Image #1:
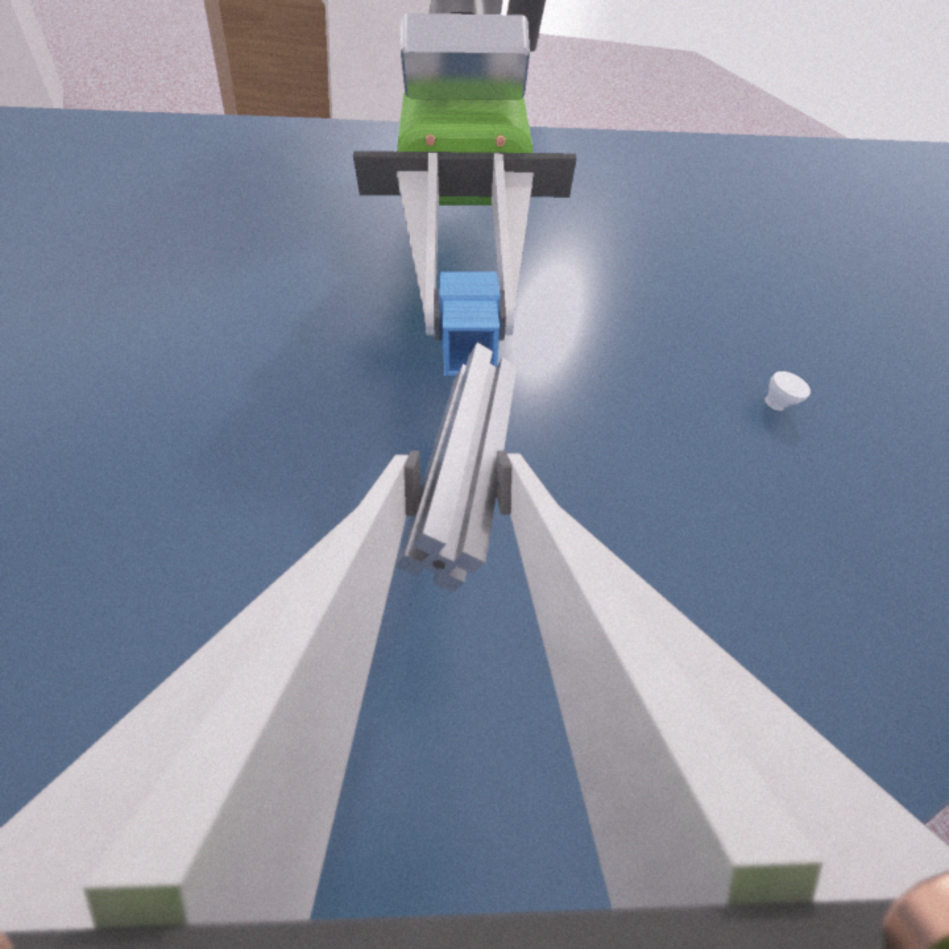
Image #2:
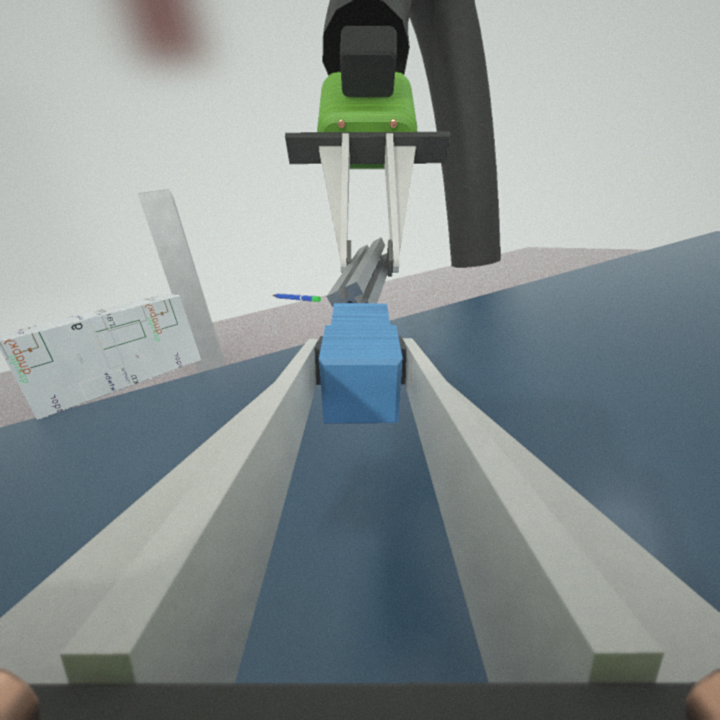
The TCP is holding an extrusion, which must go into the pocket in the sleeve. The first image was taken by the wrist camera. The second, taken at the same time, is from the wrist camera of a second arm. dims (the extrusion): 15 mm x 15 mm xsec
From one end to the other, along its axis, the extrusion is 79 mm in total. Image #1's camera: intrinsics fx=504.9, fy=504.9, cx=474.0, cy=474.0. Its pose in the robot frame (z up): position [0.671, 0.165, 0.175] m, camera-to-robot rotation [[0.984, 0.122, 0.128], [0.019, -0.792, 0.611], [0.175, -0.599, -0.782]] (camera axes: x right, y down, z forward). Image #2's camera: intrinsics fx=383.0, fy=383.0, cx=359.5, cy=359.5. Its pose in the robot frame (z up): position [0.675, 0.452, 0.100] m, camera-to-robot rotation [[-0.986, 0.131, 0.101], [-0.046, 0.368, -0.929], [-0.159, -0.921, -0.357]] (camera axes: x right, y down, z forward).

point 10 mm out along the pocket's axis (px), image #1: (471, 367)
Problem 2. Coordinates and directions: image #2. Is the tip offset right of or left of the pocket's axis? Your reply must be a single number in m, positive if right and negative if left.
-0.005
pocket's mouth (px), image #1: (471, 352)
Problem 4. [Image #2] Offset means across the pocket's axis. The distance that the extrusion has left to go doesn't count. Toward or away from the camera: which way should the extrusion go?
Away from the camera
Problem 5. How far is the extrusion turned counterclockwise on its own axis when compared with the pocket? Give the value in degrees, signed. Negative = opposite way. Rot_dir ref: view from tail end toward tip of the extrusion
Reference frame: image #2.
-29
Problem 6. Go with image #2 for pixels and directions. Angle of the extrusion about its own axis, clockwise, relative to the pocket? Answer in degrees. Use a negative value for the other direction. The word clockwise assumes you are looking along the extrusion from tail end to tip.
29
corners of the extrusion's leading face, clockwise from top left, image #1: (477, 342), (516, 366), (493, 397), (455, 376)
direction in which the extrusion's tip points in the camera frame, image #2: [-0.17, 0.50, -0.85]
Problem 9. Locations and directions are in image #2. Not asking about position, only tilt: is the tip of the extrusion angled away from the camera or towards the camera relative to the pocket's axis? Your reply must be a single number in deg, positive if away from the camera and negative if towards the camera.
1
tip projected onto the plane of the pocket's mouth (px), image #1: (483, 346)
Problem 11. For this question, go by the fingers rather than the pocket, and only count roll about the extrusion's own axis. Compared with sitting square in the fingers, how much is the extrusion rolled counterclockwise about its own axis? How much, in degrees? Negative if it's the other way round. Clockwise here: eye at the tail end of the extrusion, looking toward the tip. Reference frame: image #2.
-29
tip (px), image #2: (349, 304)
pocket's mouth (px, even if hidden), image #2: (360, 326)
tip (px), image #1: (485, 371)
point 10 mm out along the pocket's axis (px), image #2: (360, 316)
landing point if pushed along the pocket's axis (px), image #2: (348, 321)
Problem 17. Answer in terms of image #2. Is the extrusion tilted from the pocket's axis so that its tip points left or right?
left
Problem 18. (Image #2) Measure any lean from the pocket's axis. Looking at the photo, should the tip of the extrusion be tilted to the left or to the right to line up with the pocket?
To the right.
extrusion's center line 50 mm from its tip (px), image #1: (461, 473)
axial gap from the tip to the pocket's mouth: 0.016 m
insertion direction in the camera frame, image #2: [0.00, 0.51, -0.86]
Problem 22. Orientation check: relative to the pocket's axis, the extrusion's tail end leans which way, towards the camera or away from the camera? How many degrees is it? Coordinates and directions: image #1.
towards, 1°
